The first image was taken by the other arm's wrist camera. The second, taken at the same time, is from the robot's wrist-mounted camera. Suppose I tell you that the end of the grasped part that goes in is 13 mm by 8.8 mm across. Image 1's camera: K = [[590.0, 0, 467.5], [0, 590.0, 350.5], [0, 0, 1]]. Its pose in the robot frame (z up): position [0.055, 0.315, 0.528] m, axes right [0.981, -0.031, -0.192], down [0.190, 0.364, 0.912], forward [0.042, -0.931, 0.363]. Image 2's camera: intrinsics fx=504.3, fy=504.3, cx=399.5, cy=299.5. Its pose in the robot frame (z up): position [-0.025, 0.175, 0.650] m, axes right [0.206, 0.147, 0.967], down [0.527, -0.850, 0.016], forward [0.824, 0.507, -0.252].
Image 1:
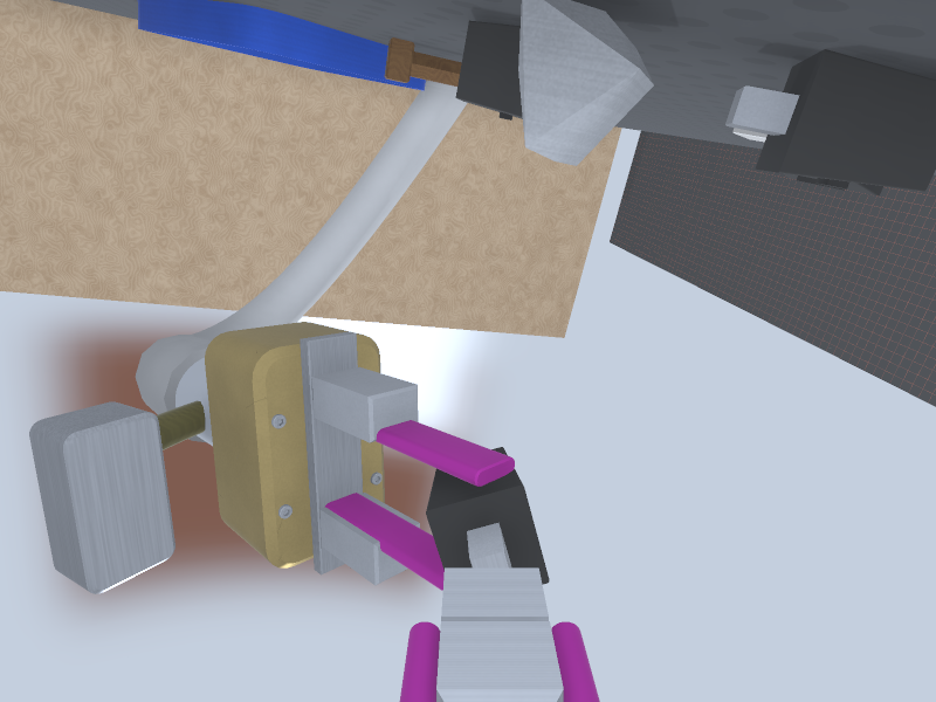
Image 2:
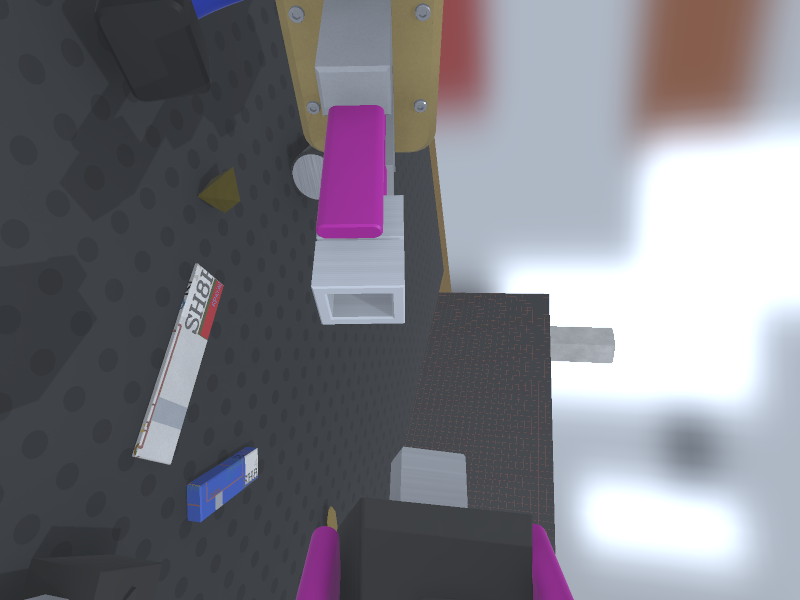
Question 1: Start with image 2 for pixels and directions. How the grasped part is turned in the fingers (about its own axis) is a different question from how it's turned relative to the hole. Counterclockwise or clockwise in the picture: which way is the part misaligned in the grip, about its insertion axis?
clockwise
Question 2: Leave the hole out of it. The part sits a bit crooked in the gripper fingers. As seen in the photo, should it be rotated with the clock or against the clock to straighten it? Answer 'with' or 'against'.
against
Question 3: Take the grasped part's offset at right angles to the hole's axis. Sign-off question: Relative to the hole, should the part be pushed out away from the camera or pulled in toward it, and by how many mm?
In toward the camera, 1.7 mm
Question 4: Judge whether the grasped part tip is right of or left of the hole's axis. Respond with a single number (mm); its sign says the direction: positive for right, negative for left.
14.6
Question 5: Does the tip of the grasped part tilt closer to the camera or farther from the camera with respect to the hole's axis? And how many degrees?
3° farther
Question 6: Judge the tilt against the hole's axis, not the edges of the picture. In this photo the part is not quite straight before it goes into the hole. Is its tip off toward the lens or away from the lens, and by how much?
Away from the lens, 3°
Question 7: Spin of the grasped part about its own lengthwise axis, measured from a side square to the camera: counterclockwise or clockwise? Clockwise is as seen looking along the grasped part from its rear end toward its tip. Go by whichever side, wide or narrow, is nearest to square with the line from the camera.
clockwise
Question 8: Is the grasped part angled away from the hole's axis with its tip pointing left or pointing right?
right
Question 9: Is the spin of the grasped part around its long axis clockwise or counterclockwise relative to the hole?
clockwise
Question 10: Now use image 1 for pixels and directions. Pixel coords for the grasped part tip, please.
(493, 577)
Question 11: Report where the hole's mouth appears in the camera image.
(491, 618)
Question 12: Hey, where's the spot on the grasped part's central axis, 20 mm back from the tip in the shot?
(486, 532)
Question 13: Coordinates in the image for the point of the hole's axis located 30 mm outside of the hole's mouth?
(486, 533)
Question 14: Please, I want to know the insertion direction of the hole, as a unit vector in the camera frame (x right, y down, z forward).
[0.00, 0.21, -0.98]
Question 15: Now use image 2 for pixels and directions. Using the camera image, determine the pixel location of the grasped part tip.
(427, 457)
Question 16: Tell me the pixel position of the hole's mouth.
(360, 307)
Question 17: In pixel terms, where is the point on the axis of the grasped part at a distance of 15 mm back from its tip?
(427, 537)
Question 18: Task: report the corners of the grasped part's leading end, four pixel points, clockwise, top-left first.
(403, 446), (463, 454), (449, 466), (393, 459)
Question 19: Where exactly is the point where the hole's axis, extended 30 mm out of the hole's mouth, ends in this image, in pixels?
(355, 431)
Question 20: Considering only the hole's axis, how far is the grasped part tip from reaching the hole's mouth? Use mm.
34.8 mm
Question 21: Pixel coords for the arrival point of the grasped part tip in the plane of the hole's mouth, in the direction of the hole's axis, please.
(421, 310)
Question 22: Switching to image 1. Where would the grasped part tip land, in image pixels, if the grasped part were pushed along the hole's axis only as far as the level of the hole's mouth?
(501, 687)
